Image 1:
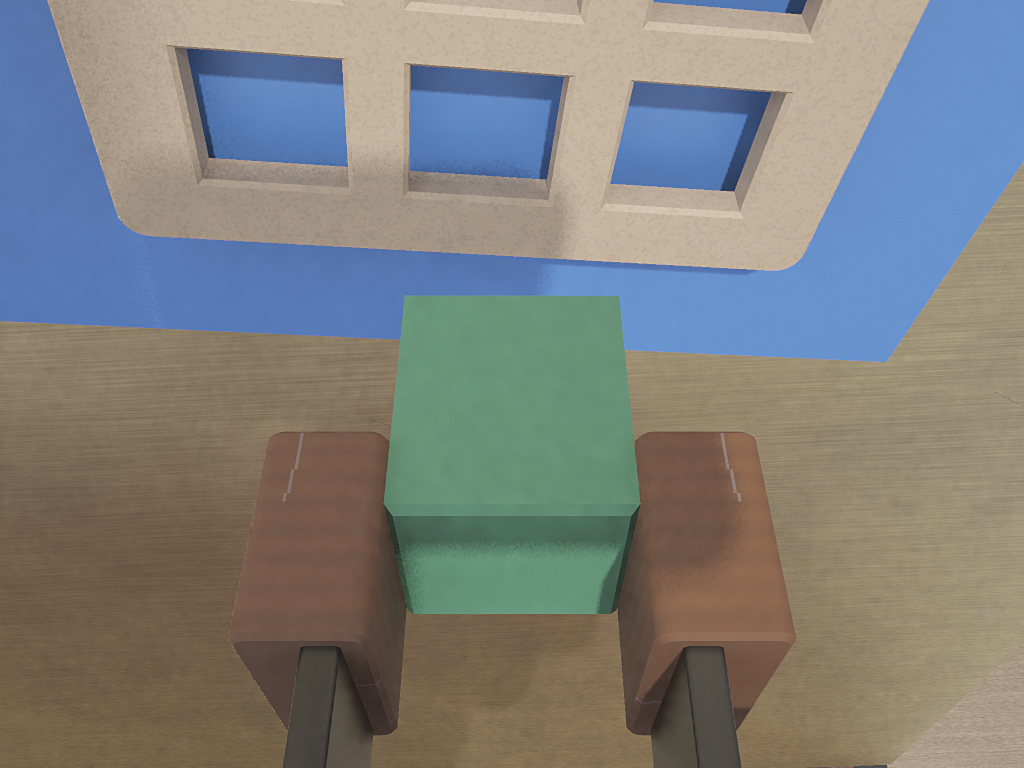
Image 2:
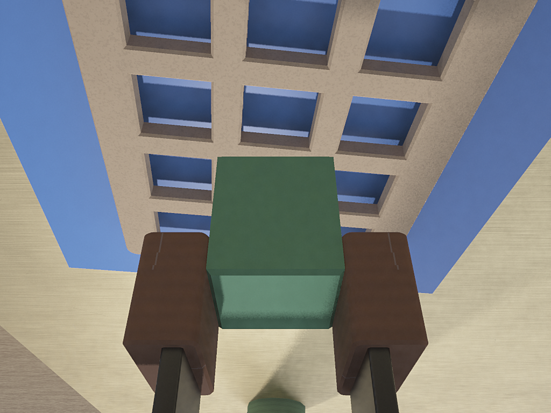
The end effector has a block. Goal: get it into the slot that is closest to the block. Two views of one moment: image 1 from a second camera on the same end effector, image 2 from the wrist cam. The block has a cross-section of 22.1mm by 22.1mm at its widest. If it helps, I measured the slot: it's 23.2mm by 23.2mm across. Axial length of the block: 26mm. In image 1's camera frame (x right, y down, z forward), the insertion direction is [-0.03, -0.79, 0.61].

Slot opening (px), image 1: [484, 140]
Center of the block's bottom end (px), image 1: [512, 358]
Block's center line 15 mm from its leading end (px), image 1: [512, 470]
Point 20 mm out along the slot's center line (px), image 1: [485, 229]
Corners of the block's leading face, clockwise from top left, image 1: [413, 295], [610, 295], [595, 411], [428, 411]
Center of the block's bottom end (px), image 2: [275, 190]
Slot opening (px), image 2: [291, 25]
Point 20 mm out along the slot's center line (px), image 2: [291, 72]
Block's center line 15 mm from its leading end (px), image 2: [275, 251]
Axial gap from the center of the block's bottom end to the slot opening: 49.9 mm
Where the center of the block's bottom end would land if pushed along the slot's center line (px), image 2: [280, 51]
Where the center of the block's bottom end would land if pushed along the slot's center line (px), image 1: [503, 96]
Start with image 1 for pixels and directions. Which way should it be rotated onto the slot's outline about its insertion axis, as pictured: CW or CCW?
CW
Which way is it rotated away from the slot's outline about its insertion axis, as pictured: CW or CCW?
CCW
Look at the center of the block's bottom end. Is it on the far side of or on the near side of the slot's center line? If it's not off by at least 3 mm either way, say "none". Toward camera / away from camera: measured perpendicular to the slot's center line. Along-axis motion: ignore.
Near side
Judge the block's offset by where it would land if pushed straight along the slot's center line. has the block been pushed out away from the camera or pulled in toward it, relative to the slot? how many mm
pulled in toward the camera, 7.8 mm
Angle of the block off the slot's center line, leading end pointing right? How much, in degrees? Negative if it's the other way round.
1
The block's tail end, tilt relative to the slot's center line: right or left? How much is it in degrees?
1 degree left
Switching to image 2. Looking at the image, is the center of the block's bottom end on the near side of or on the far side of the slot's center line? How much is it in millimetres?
7.8 mm to the far side
